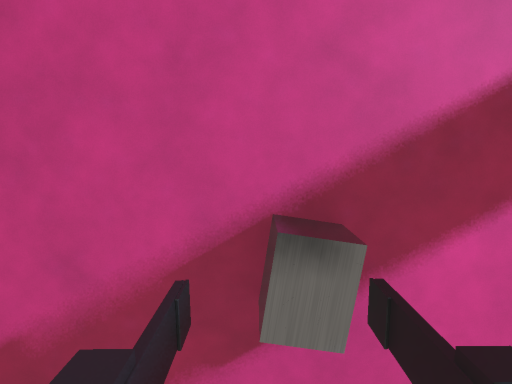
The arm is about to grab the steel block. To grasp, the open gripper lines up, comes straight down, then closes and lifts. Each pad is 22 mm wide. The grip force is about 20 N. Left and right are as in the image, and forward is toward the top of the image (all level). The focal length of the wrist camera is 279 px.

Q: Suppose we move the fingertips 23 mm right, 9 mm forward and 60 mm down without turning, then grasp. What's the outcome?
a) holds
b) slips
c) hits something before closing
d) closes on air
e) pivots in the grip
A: e

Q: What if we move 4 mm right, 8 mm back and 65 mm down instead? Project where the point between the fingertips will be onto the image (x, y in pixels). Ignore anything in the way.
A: (277, 262)
